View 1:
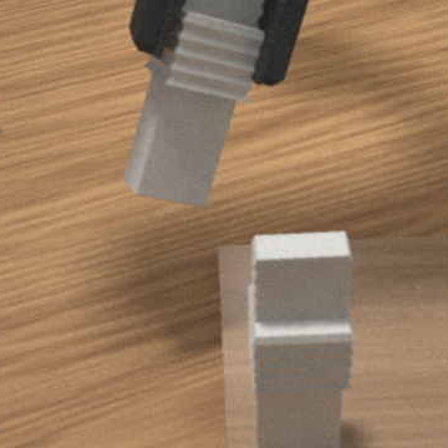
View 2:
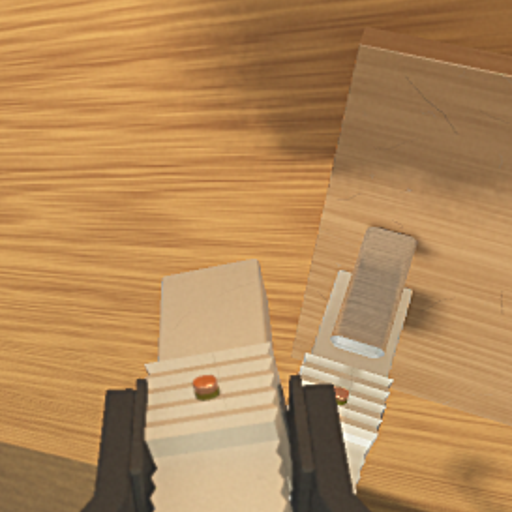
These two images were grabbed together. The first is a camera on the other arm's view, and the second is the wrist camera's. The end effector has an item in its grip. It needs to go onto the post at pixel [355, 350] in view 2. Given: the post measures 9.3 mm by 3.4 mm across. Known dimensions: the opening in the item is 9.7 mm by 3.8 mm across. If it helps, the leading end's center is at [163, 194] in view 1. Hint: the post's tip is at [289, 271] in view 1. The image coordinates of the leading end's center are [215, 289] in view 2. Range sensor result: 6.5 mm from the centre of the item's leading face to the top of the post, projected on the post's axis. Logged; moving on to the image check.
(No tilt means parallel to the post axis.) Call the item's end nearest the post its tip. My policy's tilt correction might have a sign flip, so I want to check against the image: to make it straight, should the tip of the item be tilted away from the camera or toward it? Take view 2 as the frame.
The tip should be tilted toward the camera.

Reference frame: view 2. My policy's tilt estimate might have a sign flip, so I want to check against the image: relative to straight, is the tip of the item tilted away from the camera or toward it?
The tip is tilted away from the camera.

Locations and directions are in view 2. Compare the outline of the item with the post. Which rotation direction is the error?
Counterclockwise

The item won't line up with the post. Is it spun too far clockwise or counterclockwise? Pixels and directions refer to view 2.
It's spun 17° too far counterclockwise.

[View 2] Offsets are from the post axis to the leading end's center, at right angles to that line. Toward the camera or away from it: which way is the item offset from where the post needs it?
Toward

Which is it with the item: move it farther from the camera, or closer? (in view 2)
Move it farther from the camera, 15.6 mm.

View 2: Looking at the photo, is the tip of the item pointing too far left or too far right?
It's pointing too far left.

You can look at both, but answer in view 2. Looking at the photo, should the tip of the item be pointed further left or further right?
It should be pointed further right.

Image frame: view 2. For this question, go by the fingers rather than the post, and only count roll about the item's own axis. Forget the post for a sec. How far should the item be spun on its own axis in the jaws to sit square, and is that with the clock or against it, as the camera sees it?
11 degrees with the clock

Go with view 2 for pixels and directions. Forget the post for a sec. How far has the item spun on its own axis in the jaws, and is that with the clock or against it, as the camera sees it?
11 degrees against the clock
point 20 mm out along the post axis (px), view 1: [291, 184]
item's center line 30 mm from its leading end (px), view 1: [207, 42]
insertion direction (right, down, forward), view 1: [0.06, 0.73, 0.68]
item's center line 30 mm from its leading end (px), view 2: [219, 436]
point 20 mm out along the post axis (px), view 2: [322, 455]
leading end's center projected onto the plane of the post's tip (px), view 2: [228, 256]
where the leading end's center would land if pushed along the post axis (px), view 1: [166, 220]

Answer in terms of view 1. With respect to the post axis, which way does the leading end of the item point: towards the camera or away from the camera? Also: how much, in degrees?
towards, 22 deg
